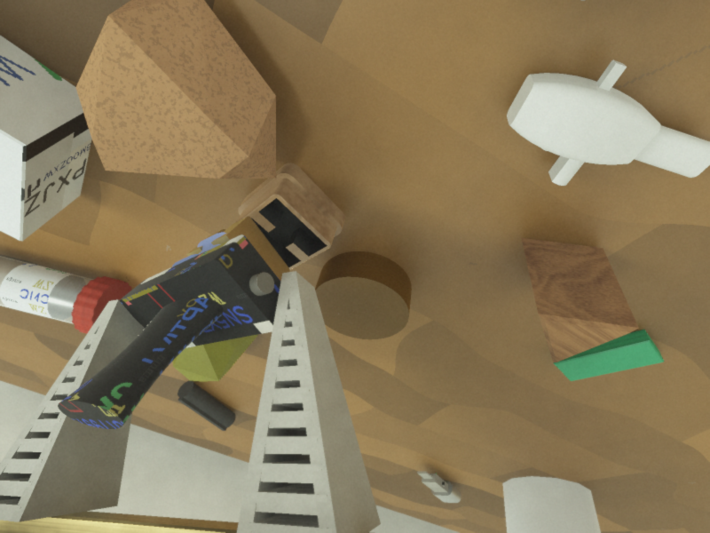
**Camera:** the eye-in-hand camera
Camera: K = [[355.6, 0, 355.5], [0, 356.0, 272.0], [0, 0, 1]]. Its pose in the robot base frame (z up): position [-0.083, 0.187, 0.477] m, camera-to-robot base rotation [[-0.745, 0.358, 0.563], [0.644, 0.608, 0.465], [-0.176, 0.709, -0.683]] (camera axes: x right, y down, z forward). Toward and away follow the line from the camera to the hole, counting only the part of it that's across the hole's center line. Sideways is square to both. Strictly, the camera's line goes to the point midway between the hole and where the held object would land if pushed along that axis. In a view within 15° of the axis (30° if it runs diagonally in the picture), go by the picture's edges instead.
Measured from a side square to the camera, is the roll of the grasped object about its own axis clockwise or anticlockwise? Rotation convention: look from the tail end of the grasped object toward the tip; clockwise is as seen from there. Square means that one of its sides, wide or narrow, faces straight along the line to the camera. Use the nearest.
Clockwise

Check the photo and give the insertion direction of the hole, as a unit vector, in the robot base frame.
[0.00, 0.00, -1.00]

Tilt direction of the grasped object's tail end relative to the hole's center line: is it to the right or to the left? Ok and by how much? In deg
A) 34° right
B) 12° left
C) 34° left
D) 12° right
B

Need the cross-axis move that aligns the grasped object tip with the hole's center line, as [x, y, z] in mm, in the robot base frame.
[-4.8, 6.0, 0.0]

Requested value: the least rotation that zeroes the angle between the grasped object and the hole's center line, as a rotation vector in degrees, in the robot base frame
[-11, -5, 0]

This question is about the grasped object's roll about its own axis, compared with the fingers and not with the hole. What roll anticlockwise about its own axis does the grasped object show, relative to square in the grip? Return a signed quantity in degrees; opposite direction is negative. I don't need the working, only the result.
+15

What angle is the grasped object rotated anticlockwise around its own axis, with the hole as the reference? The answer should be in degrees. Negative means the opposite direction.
-7

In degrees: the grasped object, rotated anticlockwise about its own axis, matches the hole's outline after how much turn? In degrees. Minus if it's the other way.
+7

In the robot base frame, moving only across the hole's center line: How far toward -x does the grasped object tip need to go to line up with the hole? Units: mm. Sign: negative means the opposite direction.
+4.8

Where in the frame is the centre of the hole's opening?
(280, 237)

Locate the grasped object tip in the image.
(250, 251)

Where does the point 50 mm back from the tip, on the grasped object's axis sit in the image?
(140, 362)

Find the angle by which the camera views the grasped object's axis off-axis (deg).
52°

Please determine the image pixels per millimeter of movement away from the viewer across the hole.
1.8

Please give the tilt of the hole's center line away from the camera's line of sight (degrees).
46°

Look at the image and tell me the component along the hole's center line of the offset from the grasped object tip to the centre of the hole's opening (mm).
10.8 mm

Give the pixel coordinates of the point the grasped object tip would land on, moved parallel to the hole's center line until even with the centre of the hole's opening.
(261, 232)

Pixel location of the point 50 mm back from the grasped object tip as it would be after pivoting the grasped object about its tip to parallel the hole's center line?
(177, 380)

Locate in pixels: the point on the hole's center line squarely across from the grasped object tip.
(271, 257)
